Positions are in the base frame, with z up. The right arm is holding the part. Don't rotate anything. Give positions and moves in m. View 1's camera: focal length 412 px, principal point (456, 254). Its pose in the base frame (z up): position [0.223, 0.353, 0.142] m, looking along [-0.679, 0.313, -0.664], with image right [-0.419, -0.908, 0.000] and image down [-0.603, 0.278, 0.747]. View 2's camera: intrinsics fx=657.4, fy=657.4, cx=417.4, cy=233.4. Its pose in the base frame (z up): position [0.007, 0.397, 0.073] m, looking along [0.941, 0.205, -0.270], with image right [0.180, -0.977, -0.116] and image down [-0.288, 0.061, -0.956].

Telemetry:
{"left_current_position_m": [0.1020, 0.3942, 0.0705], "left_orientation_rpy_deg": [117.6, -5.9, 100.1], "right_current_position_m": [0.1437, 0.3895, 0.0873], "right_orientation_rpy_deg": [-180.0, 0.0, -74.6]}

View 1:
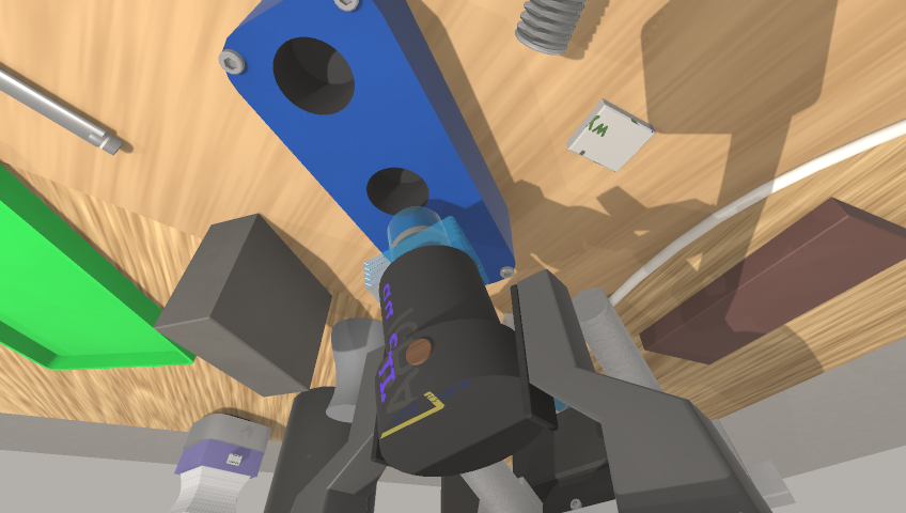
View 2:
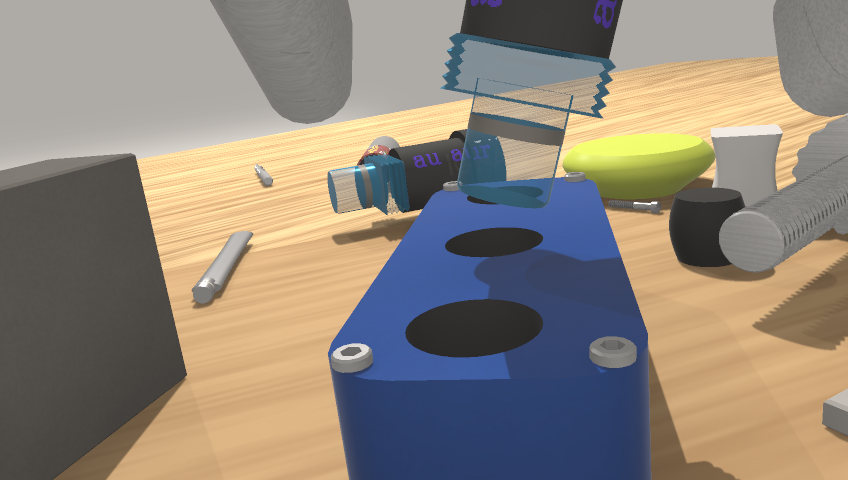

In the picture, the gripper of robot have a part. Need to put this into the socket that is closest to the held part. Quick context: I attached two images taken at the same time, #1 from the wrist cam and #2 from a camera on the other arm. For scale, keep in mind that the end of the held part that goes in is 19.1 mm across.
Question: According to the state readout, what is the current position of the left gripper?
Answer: [0.1020, 0.3942, 0.0705]
